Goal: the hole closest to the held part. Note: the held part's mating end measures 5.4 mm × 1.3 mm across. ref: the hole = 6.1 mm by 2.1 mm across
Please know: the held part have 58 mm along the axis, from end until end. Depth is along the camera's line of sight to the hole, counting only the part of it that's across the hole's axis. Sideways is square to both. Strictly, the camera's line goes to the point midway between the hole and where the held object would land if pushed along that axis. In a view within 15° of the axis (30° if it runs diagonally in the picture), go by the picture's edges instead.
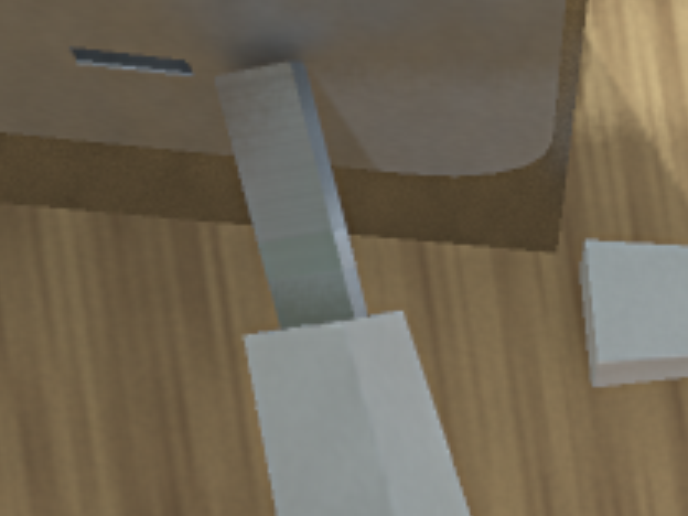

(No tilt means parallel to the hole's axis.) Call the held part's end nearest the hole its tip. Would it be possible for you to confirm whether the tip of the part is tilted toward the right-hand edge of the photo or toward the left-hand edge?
It is tilted toward the left-hand edge.

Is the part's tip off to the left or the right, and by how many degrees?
The left, 16.4°

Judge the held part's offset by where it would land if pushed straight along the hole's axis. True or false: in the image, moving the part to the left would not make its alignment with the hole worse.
True

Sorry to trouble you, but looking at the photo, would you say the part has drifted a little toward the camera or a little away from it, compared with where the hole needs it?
toward

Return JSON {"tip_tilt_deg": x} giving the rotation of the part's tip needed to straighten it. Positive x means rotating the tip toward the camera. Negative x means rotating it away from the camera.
{"tip_tilt_deg": -14.8}

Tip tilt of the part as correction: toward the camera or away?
As correction, the tip should be tilted 14.8° away from the camera.

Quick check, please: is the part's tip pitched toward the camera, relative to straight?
Yes
